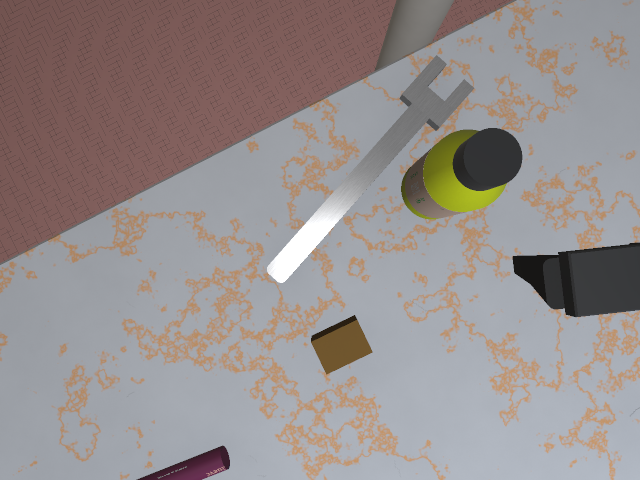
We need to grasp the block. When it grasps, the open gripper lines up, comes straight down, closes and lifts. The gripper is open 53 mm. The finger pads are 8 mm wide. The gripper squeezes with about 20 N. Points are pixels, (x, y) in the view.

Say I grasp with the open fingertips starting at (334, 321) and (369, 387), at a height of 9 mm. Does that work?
Yes
